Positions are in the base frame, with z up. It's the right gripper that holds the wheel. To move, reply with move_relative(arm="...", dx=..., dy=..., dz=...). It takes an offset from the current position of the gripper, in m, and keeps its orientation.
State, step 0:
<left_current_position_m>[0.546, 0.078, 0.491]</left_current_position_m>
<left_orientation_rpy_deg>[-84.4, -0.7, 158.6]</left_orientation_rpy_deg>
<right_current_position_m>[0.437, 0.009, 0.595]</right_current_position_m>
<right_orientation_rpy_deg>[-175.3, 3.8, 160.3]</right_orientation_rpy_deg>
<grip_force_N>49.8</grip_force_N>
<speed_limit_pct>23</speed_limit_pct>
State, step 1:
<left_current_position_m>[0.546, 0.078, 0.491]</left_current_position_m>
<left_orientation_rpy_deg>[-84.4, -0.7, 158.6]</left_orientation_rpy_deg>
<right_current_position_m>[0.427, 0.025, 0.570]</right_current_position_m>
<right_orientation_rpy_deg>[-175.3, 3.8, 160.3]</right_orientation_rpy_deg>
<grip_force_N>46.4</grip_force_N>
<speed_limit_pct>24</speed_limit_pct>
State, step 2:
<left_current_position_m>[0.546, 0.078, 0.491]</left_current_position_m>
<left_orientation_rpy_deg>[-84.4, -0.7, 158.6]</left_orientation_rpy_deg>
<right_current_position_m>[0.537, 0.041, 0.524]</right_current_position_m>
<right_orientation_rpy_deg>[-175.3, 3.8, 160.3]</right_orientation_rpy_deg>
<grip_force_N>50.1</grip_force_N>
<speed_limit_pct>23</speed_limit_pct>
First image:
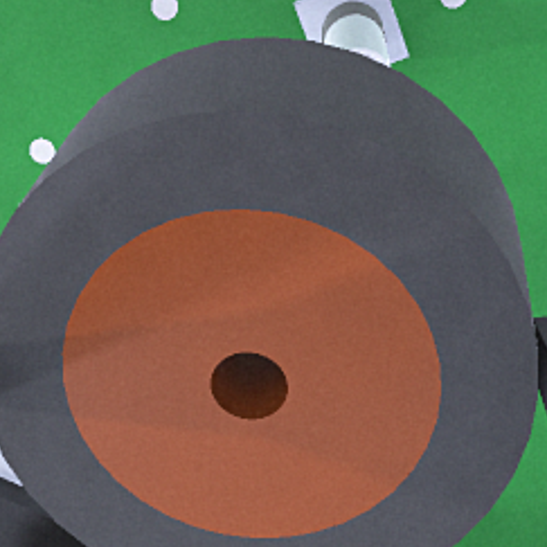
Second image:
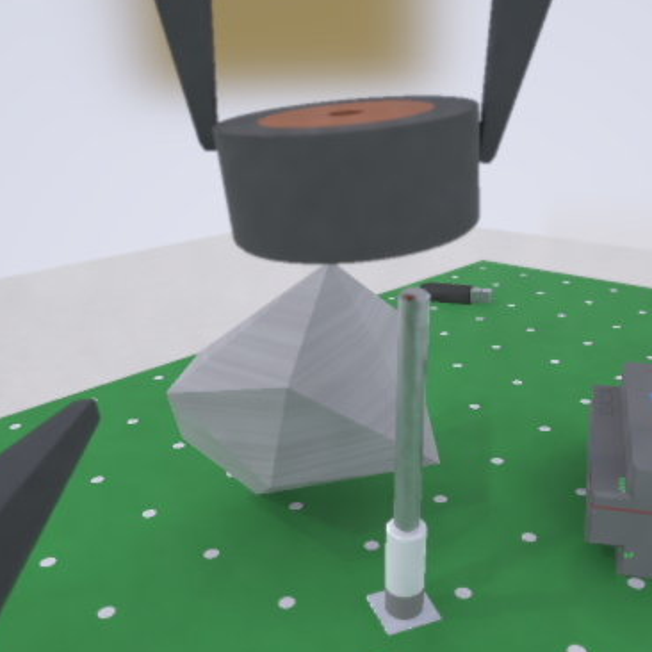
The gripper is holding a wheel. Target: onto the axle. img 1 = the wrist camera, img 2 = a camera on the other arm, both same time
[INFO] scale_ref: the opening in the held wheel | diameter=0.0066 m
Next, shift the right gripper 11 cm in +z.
move_relative(arm="right", dx=0.000, dy=0.000, dz=0.110)

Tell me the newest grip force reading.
50.1 N

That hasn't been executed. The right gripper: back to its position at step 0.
move_relative(arm="right", dx=-0.100, dy=-0.032, dz=0.071)
